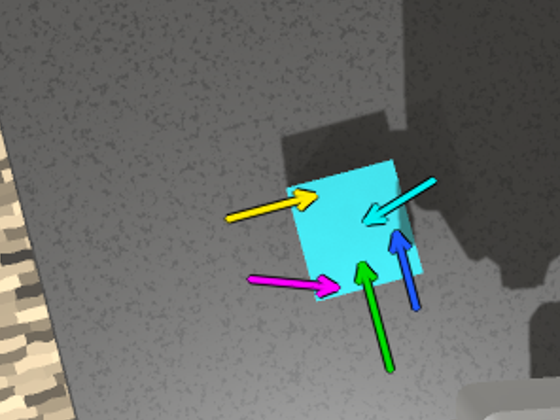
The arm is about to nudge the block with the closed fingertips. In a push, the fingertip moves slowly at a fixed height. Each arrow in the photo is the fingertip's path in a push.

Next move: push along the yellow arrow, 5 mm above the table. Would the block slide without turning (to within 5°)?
No.
